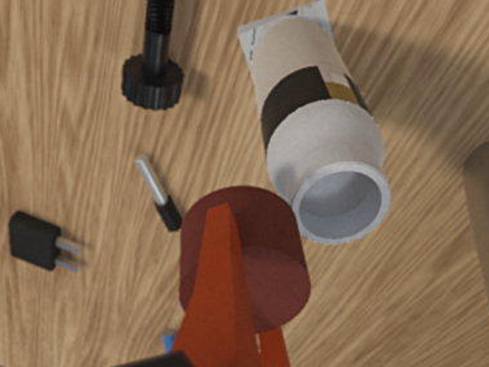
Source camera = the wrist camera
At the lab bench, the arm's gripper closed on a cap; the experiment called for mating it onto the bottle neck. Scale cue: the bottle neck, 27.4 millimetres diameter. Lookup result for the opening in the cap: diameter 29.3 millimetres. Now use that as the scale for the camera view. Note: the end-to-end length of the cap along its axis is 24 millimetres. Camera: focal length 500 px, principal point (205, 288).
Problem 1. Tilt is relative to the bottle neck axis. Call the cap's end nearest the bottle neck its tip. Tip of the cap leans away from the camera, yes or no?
No
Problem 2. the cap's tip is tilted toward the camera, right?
yes
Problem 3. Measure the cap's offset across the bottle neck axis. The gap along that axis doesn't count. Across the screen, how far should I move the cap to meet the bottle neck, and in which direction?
28.6 mm to the right
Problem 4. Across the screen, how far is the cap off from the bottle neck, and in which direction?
28.6 mm to the left
